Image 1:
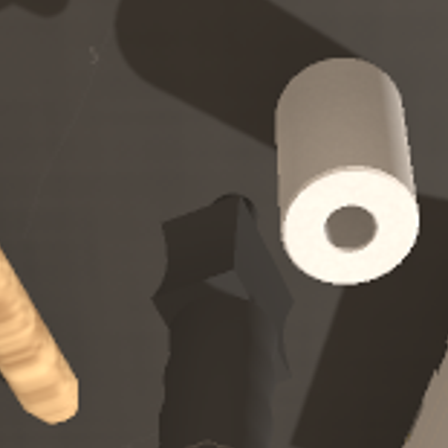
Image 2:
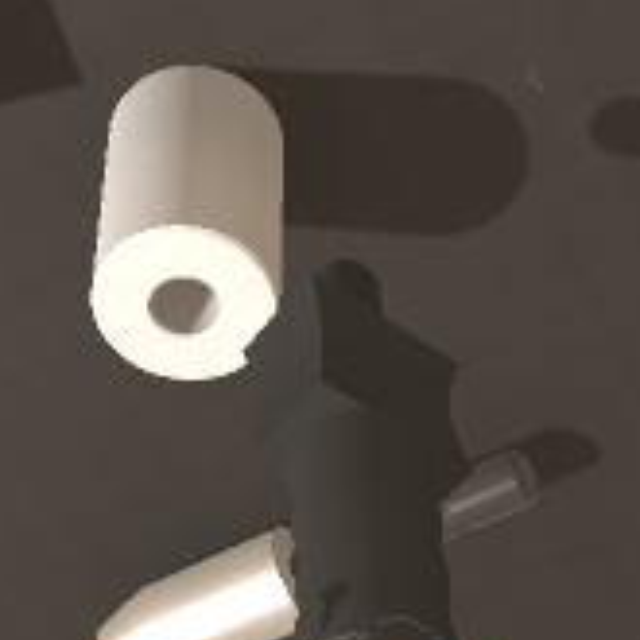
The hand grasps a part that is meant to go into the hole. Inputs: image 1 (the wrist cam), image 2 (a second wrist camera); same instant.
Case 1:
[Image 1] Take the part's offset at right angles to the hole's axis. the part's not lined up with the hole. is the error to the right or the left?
to the left

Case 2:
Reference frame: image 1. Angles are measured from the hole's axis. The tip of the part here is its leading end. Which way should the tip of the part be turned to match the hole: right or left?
Left

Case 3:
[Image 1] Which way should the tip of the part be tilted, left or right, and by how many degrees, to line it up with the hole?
Left, 3 degrees

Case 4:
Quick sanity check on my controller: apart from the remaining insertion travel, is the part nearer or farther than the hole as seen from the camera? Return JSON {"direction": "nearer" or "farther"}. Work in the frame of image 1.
{"direction": "nearer"}
